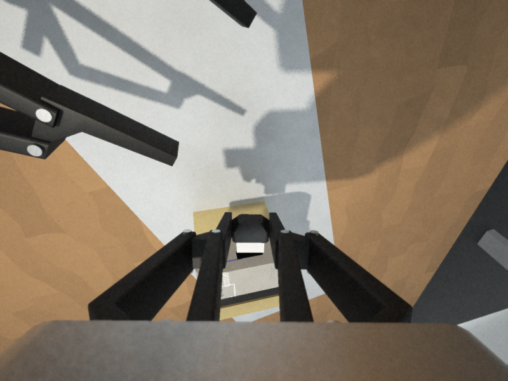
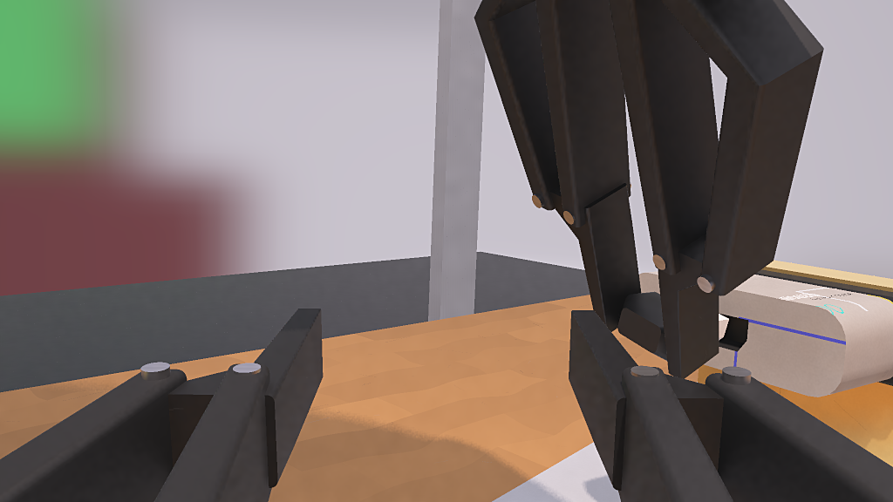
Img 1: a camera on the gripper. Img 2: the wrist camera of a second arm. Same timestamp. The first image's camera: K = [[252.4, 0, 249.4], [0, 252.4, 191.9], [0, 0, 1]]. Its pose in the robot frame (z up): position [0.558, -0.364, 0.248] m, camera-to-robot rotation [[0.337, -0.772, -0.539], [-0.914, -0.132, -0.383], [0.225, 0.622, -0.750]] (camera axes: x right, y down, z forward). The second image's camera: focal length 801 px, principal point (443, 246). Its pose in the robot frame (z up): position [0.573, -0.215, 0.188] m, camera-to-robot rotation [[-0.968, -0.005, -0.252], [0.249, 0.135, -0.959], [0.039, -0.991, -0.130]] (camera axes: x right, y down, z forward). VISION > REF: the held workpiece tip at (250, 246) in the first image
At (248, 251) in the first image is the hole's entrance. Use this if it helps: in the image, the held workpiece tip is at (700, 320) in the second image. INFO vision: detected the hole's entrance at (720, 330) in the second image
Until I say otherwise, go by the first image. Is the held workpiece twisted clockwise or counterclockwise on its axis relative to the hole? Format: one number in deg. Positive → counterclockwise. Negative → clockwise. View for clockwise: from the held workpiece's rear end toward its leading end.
-13

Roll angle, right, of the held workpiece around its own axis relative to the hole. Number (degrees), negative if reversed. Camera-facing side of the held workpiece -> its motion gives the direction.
-13

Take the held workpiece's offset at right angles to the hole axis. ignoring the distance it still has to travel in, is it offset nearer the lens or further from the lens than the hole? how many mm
nearer the lens, 4 mm

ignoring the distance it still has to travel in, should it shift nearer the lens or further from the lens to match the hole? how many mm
further from the lens, 4 mm
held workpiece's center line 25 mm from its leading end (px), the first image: (250, 223)
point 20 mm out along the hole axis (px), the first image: (248, 234)
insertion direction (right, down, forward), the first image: [0.00, 0.77, 0.64]
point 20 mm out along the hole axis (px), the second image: (681, 336)
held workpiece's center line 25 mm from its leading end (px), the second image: (649, 328)
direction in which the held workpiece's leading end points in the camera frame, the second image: [0.82, -0.04, 0.57]
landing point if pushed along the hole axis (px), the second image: (721, 317)
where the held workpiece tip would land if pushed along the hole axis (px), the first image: (250, 255)
